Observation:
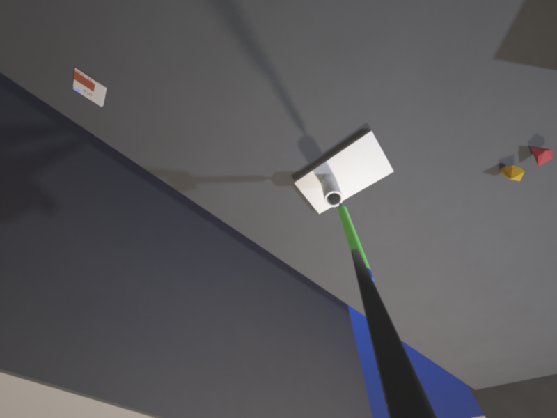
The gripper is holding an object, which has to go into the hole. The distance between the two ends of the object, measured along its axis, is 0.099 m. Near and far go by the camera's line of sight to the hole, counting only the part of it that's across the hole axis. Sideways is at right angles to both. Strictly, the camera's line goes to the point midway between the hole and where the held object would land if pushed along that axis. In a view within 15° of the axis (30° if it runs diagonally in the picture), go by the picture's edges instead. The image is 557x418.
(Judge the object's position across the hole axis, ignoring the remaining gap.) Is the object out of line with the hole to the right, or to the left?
right
